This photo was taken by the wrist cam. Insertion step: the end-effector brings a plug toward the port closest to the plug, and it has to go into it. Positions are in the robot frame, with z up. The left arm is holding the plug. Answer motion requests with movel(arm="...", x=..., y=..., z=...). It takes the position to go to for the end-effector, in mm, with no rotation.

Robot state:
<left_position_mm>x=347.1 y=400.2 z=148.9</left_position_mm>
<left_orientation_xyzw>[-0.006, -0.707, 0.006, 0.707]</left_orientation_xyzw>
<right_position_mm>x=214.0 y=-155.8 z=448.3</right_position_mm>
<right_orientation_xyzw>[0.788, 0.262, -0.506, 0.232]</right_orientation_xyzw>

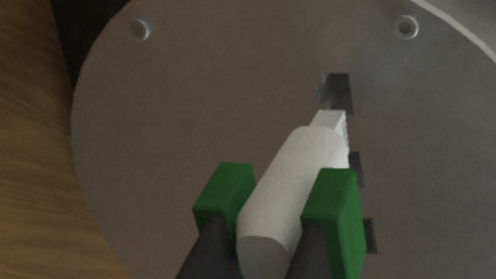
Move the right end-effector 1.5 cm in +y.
movel(arm="right", x=214.0, y=-140.8, z=448.3)
